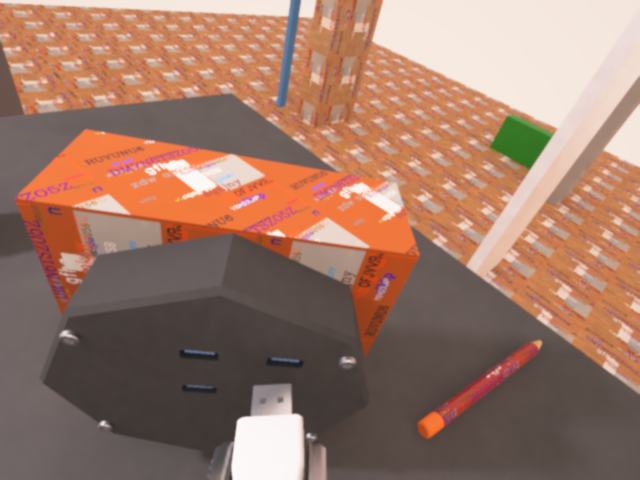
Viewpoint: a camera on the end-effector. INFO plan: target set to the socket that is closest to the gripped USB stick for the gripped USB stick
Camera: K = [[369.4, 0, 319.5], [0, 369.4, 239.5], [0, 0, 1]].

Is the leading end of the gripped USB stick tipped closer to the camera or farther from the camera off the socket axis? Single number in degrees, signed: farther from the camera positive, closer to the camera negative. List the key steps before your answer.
If it were straight, the gripped USB stick would be seen about 63° from end-on
It's seen about 55° from end-on
Its back end leans 63 - 55 = 8° closer to the camera, so its leading end points farther from the camera
Final answer: 8

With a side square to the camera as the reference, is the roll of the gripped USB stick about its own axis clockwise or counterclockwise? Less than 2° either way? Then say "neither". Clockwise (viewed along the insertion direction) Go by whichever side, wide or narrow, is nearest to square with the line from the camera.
counterclockwise

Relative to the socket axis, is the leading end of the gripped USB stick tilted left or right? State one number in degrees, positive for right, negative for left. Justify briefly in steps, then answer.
Leading end at (273, 388)
20 mm back along its center line: (269, 452)
If it were straight, that would be at (268, 457)
The difference has a component of 1.7 px right
At about 3.63 px/mm, that's 1.7 / 3.63 = 0.5 mm
Its back end leans asin(0.5 / 20) = 1° that way, so its leading end points left
Final answer: -1

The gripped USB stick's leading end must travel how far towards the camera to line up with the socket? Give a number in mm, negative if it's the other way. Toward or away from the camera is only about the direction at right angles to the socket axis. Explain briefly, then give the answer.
Leading end at (273, 388), socket at (284, 363)
Gap along the axis ≈ 10.7 mm
Pushed straight in, it lands at (275, 358)
Its miss has a component of 4.6 px closer to the camera
Scale that way ≈ 1.54 px/mm
Offset = 4.6 / 1.54 = 3.0 mm
Final answer: -3.0

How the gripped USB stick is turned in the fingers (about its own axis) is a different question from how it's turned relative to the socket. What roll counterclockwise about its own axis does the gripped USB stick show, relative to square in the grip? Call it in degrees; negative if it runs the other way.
0

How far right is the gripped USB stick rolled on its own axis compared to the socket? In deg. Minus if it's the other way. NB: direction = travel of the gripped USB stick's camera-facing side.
-12

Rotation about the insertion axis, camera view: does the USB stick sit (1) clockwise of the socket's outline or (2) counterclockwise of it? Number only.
2

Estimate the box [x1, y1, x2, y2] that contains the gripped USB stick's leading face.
[253, 383, 292, 393]

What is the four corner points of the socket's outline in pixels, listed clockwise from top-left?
(267, 357), (304, 360), (301, 368), (265, 365)

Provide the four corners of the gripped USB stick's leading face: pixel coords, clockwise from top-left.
(253, 385), (291, 383), (292, 391), (255, 393)

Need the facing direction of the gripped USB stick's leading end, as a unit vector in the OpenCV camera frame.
[-0.06, -0.55, 0.83]

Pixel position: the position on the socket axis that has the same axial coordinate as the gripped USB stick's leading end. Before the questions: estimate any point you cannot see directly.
(283, 393)
